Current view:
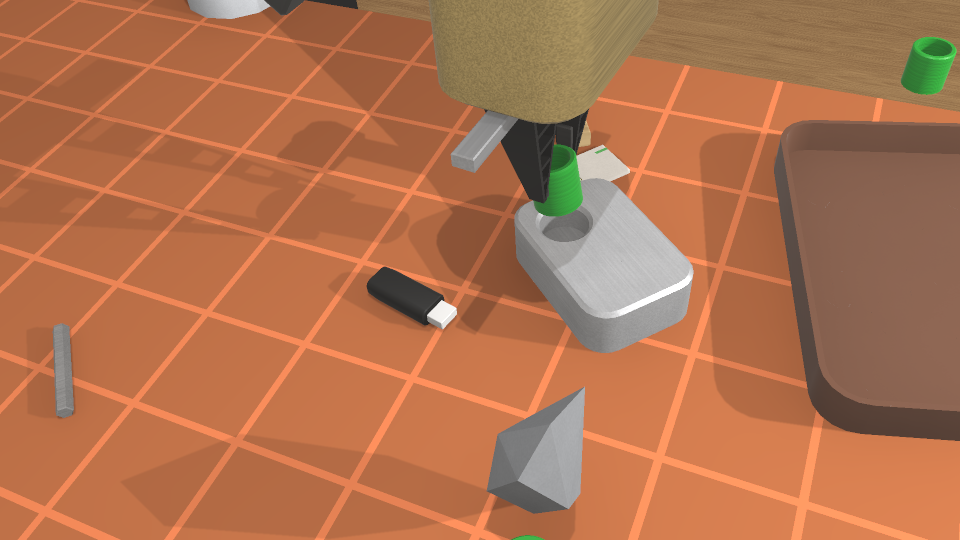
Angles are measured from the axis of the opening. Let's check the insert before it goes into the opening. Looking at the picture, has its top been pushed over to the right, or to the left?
Left
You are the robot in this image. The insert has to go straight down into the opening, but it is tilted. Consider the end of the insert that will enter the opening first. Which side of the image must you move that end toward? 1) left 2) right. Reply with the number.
1
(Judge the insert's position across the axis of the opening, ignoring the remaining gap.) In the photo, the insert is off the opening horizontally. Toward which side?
The left side
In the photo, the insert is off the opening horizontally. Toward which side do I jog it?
The right side
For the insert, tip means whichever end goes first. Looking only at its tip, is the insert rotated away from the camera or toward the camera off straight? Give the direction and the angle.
Toward the camera, 4.0°
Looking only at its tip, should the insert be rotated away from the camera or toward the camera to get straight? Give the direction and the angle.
Away from the camera, 4.0°
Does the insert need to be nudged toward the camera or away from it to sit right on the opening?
Toward it
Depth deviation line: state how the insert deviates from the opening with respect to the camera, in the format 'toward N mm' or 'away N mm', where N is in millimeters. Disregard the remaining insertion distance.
away 1.2 mm
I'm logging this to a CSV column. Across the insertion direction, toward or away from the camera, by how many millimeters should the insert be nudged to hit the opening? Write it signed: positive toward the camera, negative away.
1.2
